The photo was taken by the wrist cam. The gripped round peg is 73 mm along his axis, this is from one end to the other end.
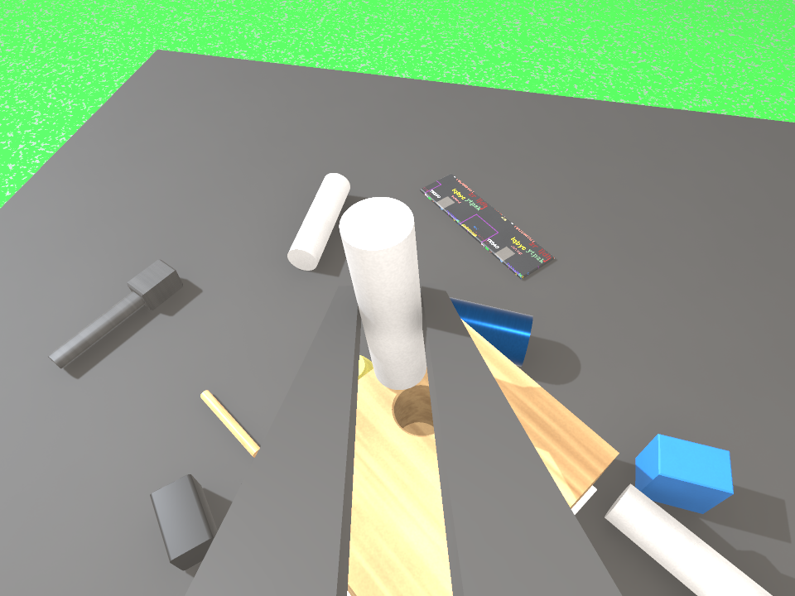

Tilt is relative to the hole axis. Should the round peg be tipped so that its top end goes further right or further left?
right
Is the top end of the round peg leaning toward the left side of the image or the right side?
Left side
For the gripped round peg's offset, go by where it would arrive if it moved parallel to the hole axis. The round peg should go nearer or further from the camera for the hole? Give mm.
Nearer, 15.3 mm.
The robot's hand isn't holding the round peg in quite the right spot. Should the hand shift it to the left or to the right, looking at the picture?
It should shift it to the right.
